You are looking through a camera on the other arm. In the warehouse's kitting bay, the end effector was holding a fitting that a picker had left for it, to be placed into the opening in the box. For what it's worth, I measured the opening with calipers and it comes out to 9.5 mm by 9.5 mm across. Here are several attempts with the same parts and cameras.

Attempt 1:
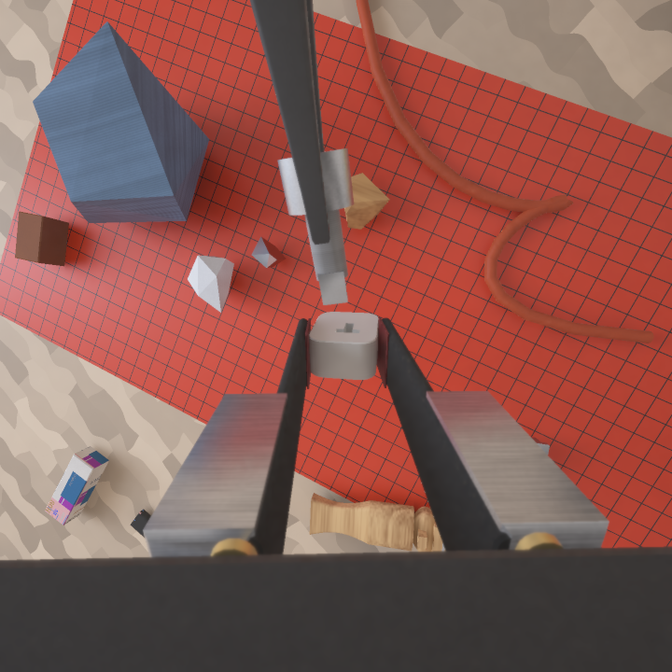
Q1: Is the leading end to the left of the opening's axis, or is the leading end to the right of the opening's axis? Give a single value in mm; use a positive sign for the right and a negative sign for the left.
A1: -4.9

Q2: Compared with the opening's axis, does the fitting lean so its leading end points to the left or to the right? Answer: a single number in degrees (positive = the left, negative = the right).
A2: -7.4

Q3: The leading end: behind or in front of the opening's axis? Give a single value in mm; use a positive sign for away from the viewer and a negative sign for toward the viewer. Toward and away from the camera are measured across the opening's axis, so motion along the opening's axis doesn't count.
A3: -2.5
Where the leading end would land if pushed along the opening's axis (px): [336, 330]

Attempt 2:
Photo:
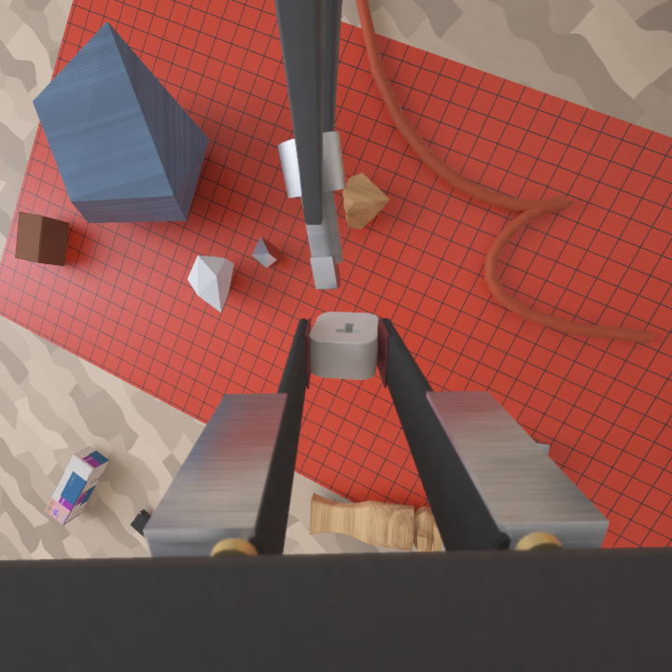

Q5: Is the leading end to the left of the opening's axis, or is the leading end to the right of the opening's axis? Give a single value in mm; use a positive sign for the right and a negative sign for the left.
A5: -6.3

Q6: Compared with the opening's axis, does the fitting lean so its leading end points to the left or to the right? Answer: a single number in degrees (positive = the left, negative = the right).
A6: -7.8

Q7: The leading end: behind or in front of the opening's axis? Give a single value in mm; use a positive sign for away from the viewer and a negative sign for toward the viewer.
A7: 0.2
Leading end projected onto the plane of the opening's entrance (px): [333, 327]

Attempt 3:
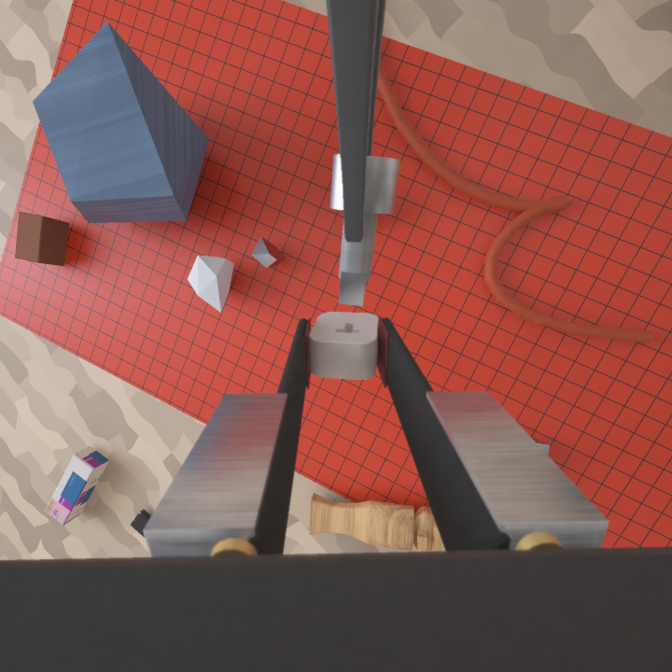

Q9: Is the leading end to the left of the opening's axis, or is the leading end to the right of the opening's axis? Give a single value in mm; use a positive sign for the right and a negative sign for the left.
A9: 1.3

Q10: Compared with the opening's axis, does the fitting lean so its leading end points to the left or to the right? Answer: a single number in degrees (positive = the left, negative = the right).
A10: 5.8

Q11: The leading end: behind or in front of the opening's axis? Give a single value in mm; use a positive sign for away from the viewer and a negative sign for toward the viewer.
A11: -1.6
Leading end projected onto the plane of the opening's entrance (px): [351, 329]

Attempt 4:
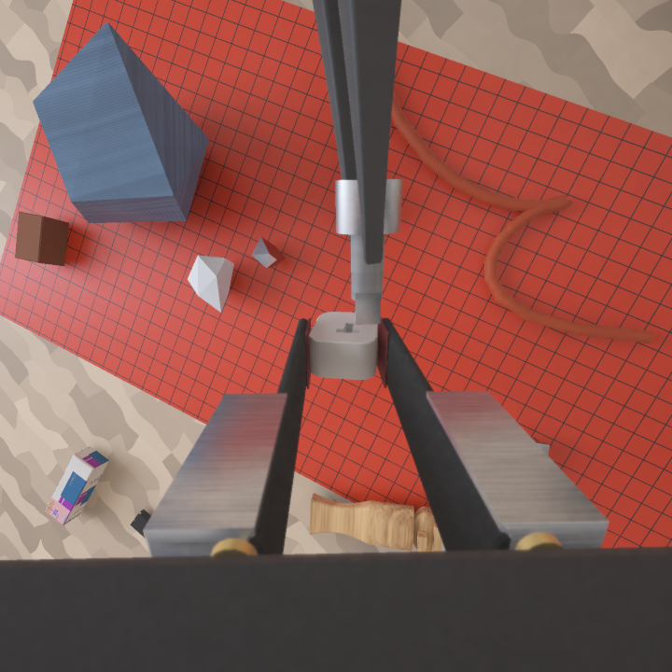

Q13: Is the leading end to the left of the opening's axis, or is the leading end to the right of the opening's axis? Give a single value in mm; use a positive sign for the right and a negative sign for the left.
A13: 7.0

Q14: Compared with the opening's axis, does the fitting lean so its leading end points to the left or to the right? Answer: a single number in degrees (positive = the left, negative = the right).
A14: 0.0

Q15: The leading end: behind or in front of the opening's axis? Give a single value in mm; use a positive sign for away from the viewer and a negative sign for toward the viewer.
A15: -3.7
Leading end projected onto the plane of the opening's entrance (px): [366, 331]

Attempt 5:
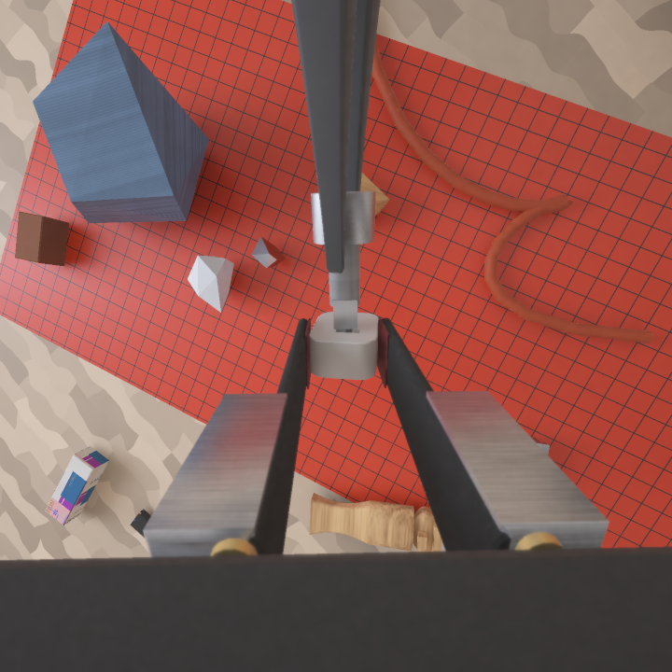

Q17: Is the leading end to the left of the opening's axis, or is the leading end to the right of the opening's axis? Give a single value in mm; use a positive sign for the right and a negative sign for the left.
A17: -1.4

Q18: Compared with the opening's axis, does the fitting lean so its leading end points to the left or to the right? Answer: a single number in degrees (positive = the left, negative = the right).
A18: -0.3

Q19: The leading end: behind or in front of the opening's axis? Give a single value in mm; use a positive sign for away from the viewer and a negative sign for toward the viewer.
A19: 0.1
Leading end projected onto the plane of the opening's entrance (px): [345, 327]

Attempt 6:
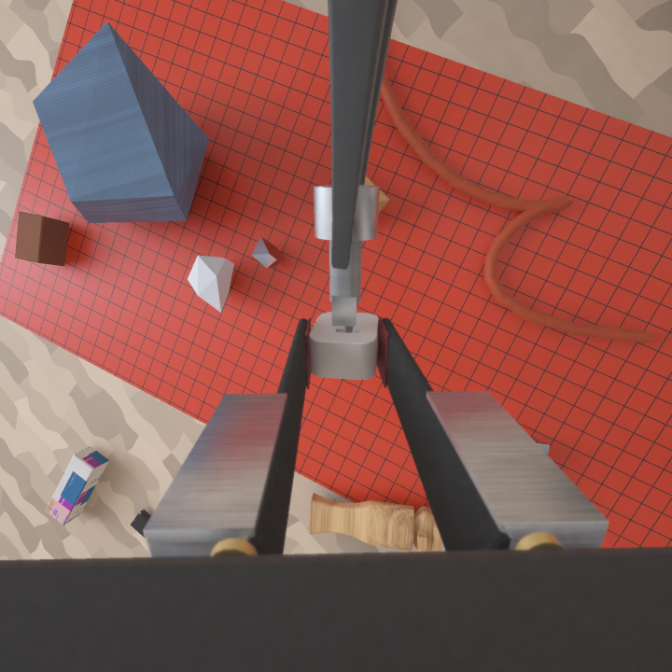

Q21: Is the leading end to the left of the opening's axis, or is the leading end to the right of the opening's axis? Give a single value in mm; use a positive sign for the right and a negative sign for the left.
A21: -1.5

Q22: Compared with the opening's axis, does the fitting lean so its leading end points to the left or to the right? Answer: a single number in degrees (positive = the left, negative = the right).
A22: 1.1

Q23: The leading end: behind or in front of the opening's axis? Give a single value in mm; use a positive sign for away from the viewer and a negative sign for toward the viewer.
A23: -0.8
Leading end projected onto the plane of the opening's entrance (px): [345, 328]
